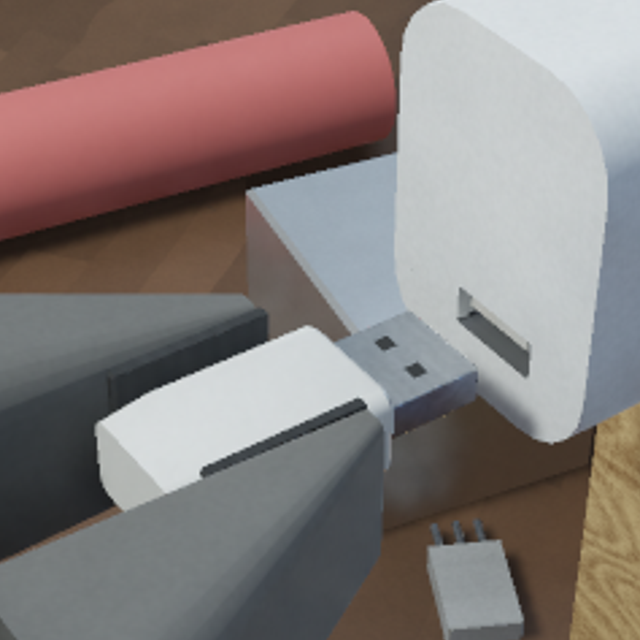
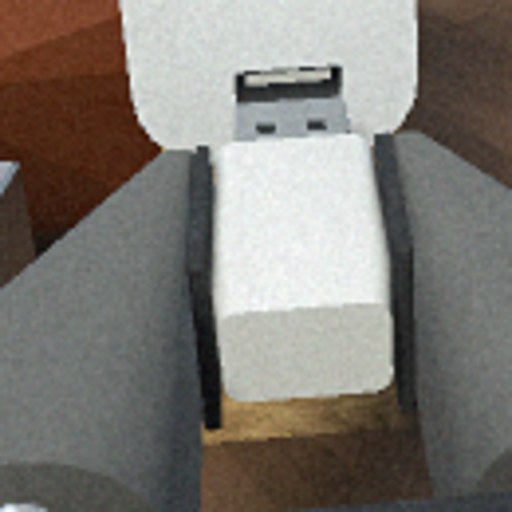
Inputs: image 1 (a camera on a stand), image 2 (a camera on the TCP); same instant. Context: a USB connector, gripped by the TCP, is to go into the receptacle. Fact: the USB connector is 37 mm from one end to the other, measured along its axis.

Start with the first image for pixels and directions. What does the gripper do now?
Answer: It's lined up and straight, so slide it straight in.
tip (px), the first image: (443, 354)
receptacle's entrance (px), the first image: (493, 332)
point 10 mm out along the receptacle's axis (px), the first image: (418, 366)
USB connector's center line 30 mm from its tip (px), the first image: (200, 463)
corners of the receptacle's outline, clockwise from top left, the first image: (459, 285), (531, 344), (528, 380), (456, 320)
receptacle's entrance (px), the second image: (288, 87)
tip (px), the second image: (290, 117)
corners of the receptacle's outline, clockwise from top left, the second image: (233, 72), (341, 64), (343, 101), (236, 109)
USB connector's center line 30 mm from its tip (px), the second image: (302, 294)
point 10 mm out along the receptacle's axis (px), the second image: (292, 133)
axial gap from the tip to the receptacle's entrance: 6.7 mm
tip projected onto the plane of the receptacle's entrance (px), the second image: (288, 87)
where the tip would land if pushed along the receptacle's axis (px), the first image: (493, 332)
